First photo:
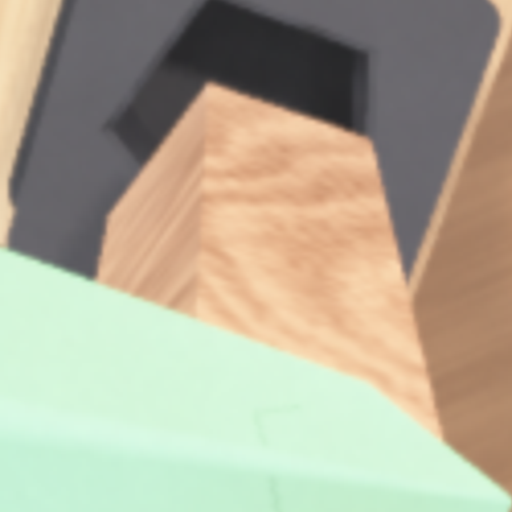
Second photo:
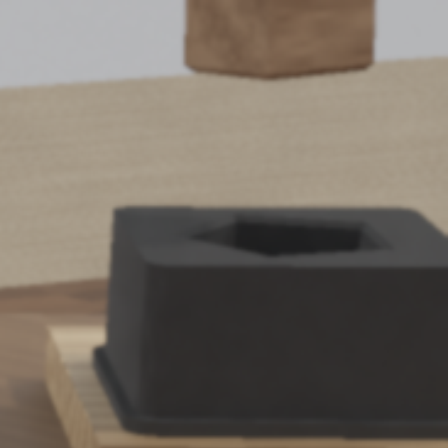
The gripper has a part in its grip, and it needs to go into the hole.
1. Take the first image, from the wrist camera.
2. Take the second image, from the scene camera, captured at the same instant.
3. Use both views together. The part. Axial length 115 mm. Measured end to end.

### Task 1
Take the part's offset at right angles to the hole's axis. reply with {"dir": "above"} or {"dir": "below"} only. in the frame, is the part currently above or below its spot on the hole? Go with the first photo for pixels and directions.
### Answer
{"dir": "below"}

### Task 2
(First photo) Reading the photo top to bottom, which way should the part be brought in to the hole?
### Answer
Toward the top

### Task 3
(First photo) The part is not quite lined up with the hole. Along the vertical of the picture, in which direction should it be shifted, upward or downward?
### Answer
Upward

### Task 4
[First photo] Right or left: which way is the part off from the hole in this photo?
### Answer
It's off to the left.

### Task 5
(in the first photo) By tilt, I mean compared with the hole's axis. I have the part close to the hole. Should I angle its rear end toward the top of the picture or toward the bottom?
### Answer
Top
